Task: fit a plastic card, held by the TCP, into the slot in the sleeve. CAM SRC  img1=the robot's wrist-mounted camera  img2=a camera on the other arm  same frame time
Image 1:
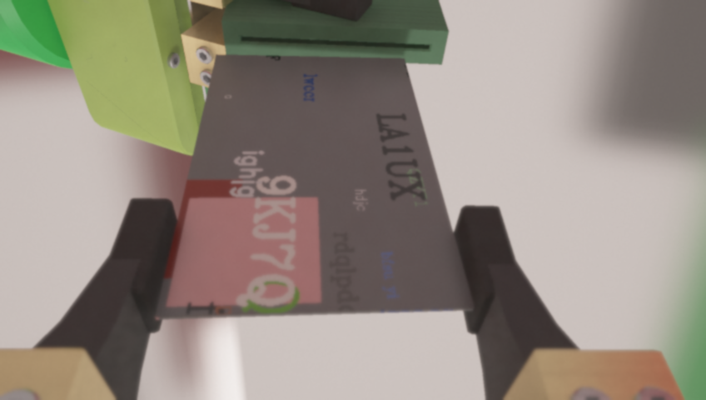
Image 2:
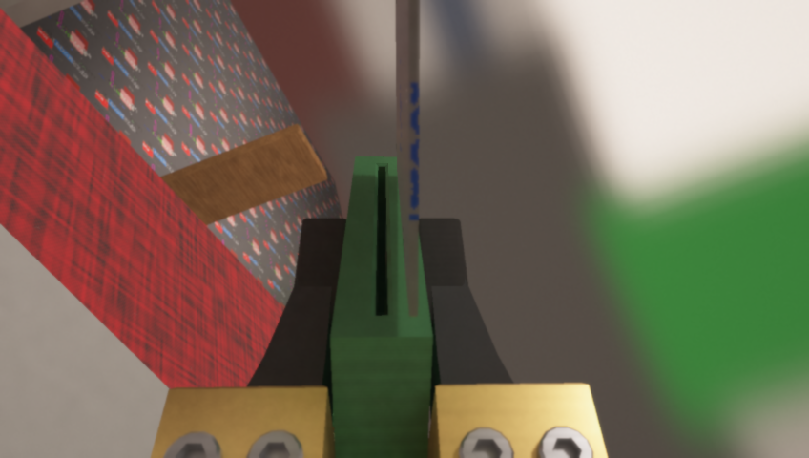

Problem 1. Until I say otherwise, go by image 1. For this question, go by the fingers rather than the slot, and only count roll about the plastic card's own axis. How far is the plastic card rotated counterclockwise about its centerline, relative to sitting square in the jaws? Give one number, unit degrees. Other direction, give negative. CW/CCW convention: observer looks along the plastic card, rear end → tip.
0

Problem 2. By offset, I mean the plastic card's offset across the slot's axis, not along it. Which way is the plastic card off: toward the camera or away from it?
Away from the camera, 3.2 mm.

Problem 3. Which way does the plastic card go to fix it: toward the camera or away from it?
Toward the camera, 3.2 mm.

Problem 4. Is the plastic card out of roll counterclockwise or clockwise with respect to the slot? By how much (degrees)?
0°

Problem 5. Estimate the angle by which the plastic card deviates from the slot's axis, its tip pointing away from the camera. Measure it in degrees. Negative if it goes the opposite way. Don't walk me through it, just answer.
1
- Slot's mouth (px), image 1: [336, 43]
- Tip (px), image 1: [312, 57]
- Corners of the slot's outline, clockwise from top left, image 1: [243, 37], [427, 45], [426, 50], [243, 42]
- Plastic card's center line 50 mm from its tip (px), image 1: [315, 172]
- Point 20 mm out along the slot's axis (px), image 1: [336, 82]
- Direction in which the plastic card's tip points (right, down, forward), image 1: [-0.07, -0.70, 0.71]
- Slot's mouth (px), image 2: [381, 218]
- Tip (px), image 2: [404, 220]
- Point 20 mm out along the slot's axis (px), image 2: [381, 88]
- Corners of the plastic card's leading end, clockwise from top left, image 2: [396, 170], [401, 170], [417, 310], [408, 310]
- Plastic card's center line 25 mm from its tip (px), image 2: [403, 37]
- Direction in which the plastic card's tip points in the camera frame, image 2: [0.00, 0.93, 0.37]
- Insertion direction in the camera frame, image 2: [-0.02, 0.91, 0.41]
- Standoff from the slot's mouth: 2.5 mm
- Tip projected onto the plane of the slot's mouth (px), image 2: [403, 236]
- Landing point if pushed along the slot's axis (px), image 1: [312, 52]
